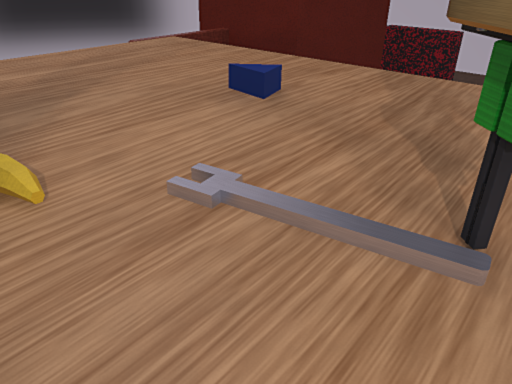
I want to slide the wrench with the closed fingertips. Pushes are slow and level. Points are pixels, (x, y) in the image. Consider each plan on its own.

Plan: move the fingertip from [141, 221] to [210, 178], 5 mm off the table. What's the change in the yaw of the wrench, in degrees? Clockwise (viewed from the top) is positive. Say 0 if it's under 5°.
15

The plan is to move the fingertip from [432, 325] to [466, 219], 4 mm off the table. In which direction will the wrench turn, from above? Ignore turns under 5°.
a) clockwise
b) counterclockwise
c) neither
b

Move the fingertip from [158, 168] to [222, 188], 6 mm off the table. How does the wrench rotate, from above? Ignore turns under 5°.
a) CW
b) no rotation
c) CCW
b
